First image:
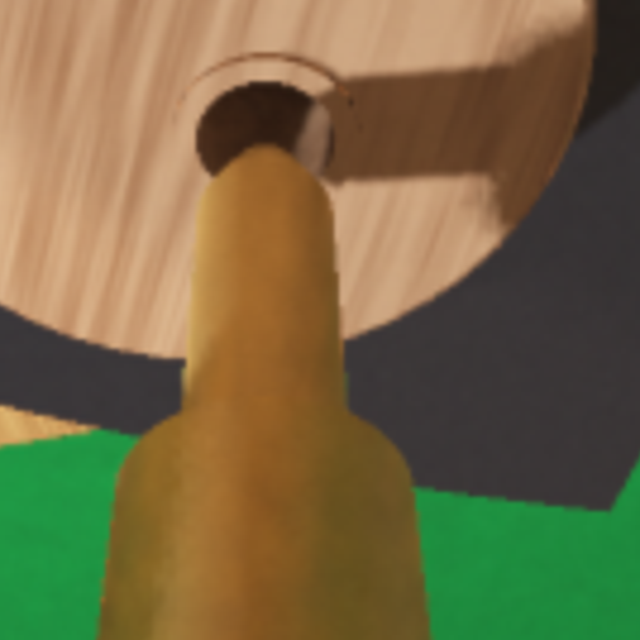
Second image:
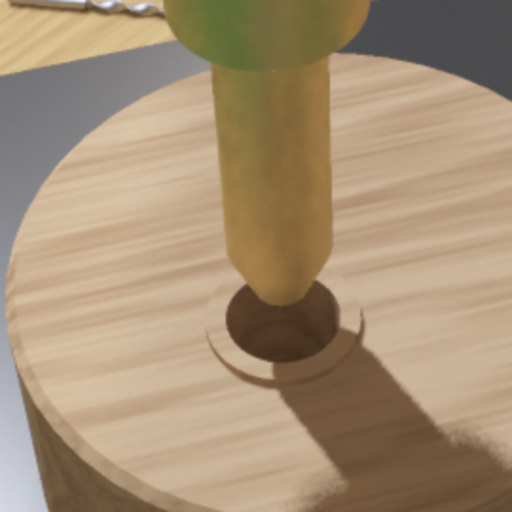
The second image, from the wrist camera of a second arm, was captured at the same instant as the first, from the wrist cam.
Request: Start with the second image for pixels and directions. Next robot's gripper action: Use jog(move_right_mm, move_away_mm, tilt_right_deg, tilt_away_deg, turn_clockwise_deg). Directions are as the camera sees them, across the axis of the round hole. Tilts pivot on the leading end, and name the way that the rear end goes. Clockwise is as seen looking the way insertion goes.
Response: jog(0.0, 0.0, 0, 0, 0)
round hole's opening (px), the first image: (265, 141)
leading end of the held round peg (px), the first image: (265, 173)
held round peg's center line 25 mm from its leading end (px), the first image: (265, 297)
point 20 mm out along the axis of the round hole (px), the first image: (265, 231)
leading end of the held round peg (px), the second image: (281, 284)
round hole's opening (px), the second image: (283, 316)
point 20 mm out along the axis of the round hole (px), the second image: (278, 229)
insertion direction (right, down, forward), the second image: [0.03, 0.70, 0.71]
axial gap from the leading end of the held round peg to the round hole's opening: 0.0076 m
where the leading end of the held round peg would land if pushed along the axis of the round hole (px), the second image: (283, 316)
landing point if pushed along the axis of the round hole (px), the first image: (265, 141)
